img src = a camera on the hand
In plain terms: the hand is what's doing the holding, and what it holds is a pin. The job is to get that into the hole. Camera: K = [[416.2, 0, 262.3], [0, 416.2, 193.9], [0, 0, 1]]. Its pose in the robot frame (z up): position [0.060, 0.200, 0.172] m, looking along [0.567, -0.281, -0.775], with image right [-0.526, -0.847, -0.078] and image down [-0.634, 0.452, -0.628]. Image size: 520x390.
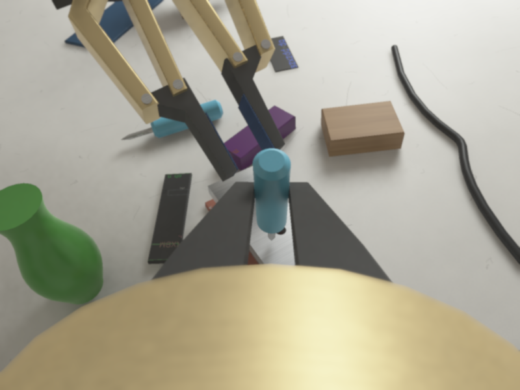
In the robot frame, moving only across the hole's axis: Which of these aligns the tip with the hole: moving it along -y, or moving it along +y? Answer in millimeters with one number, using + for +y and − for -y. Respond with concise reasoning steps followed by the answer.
Move right ≈ 3.9 mm, along [-0.56, -0.83, -0.06]
Move to the far side ≈ 6.9 mm, along [0.83, -0.56, -0.04]
y: 3.9 × -0.83 + 6.9 × -0.56 = -7.1 mm
=> -7.1

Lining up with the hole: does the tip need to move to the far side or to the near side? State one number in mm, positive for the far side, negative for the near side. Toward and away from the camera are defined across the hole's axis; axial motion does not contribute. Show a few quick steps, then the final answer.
Tip at [271, 240], hole at [280, 230]
Gap along the axis ≈ 1.5 mm
Pushed straight in, it lands at [271, 242]
Its miss has a component of 12.5 px to the near side
Scale that way ≈ 1.81 px/mm
Offset = 12.5 / 1.81 = 6.9 mm
=> 6.9

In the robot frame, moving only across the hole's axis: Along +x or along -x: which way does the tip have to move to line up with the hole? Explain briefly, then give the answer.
Move right ≈ 3.9 mm, along [-0.56, -0.83, -0.06]
Move to the far side ≈ 6.9 mm, along [0.83, -0.56, -0.04]
x: 3.9 × -0.56 + 6.9 × 0.83 = 3.5 mm
=> +x

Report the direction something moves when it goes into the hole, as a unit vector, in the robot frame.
[0.00, 0.08, -1.00]

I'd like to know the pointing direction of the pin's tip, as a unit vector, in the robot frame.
[0.18, -0.04, -0.98]

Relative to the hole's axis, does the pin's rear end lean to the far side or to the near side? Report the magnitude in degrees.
13° to the near side

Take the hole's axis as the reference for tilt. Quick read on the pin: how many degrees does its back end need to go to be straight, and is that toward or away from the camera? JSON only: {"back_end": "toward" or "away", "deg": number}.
{"back_end": "away", "deg": 13}

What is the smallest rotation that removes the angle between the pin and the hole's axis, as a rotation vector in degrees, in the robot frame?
[7, 10, 1]

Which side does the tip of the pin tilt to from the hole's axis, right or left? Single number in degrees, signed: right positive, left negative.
0

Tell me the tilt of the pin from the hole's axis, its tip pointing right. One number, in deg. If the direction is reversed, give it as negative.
0
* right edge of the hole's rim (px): [286, 230]
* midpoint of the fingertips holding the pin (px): [271, 190]
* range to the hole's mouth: 19.1 cm
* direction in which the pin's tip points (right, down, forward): [0.02, 0.48, 0.88]
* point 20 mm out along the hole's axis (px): [281, 201]
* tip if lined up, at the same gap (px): [280, 228]
